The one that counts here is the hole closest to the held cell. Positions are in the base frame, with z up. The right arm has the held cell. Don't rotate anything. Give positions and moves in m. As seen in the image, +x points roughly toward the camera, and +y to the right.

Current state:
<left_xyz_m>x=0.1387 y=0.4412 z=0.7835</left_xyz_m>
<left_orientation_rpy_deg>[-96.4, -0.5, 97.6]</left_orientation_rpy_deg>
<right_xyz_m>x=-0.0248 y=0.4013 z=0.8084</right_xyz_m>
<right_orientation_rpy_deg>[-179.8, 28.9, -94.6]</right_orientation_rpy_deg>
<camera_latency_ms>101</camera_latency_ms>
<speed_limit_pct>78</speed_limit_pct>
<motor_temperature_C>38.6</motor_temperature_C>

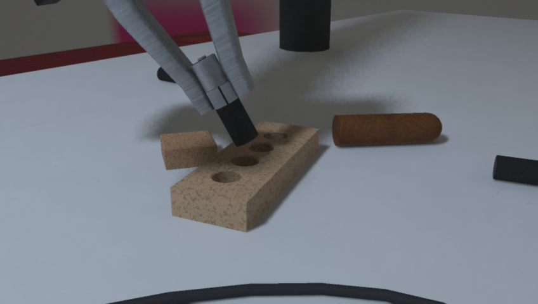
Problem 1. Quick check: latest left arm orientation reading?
[-96.4, -0.5, 97.6]
